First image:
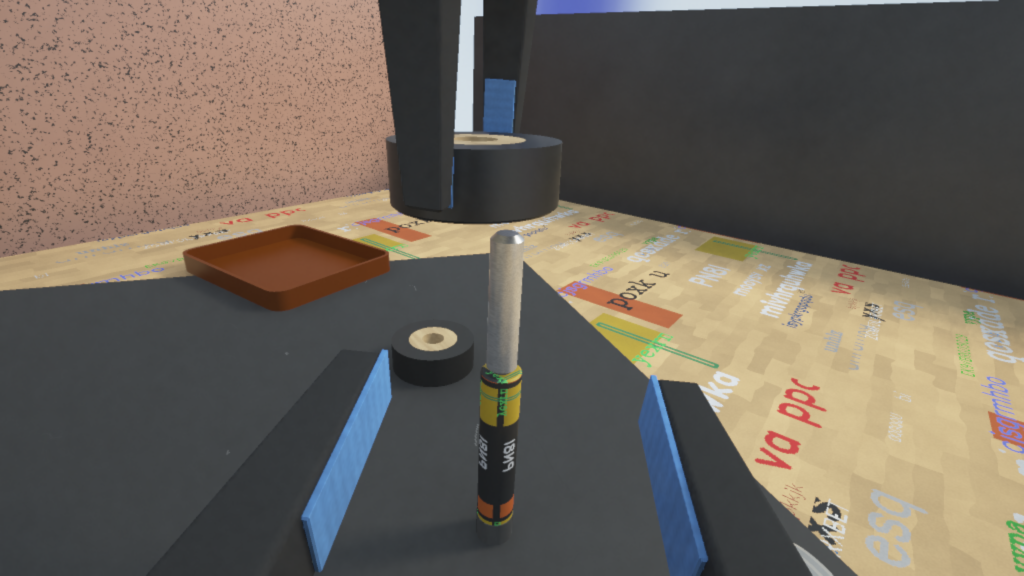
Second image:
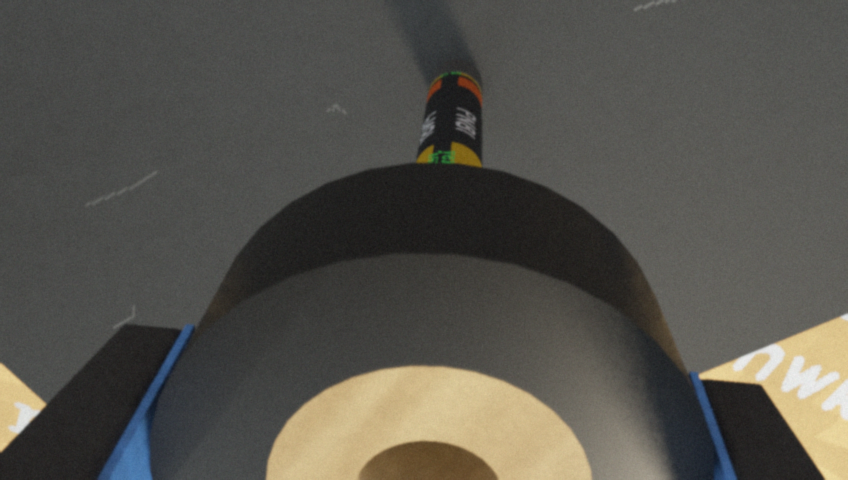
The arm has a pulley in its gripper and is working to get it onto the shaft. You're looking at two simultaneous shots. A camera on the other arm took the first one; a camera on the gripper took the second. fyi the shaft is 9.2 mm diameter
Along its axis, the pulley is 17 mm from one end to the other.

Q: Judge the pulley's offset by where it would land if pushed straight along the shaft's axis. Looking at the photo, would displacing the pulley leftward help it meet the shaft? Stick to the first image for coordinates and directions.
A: No
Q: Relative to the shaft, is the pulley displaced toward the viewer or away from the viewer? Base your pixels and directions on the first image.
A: Away from the viewer
